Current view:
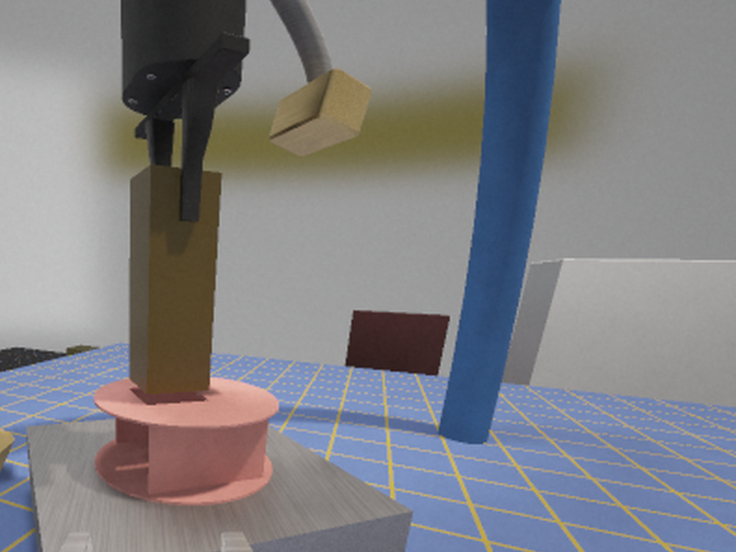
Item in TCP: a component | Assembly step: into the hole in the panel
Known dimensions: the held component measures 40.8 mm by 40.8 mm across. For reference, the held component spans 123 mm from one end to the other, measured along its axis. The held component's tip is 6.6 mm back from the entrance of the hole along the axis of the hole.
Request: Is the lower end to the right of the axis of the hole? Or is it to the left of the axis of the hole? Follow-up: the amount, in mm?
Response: Left, 0.1 mm

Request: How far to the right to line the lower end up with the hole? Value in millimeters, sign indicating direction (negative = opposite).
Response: +0.1

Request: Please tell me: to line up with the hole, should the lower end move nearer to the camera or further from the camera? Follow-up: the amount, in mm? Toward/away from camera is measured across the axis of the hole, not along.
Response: Can't tell exactly from this view: somewhere between 11.0 mm nearer and 9.0 mm further. A closer look or another angle would help.

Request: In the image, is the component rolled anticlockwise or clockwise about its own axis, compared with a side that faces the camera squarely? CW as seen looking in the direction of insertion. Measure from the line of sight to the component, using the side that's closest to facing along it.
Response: Anticlockwise

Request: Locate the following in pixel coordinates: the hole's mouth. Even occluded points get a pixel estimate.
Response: (167, 394)

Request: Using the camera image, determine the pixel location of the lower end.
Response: (167, 384)

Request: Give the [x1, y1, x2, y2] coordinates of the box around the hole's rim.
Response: [128, 384, 209, 405]

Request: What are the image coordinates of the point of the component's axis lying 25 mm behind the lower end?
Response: (168, 346)

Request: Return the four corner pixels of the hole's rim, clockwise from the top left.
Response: (128, 388), (184, 384), (209, 400), (146, 405)

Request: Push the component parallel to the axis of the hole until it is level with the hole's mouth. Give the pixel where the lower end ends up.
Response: (167, 394)

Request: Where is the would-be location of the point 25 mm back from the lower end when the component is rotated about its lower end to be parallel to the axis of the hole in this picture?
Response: (168, 346)
